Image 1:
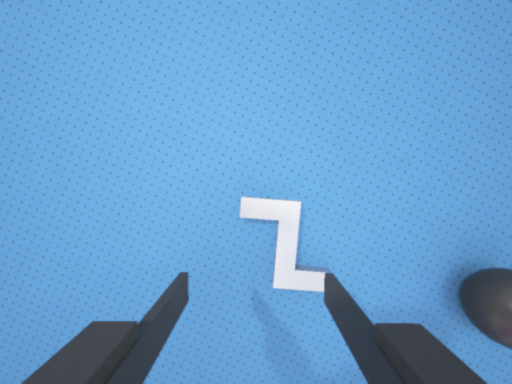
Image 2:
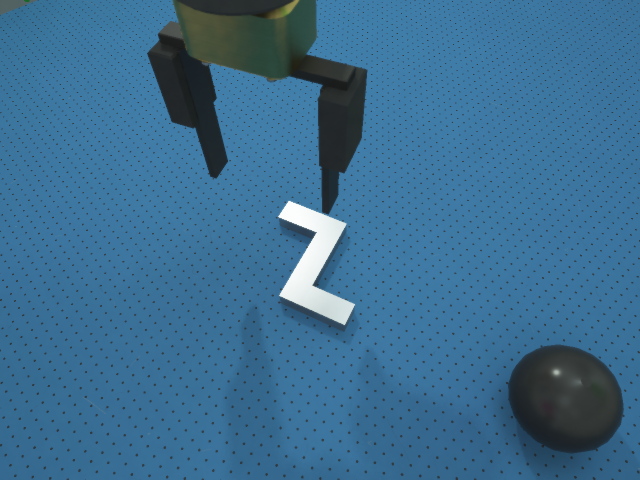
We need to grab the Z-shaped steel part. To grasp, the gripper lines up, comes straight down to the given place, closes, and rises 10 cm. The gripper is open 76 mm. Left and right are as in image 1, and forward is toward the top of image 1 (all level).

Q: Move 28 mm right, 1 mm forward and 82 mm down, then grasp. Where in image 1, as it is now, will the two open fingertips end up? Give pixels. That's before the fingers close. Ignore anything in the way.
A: (246, 241) and (327, 242)

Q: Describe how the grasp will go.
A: It's held firmly, and lifts cleanly.

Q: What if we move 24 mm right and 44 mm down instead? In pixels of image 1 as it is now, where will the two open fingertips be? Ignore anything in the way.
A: (238, 258) and (338, 258)

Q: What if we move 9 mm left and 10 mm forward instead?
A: (171, 269) and (307, 270)
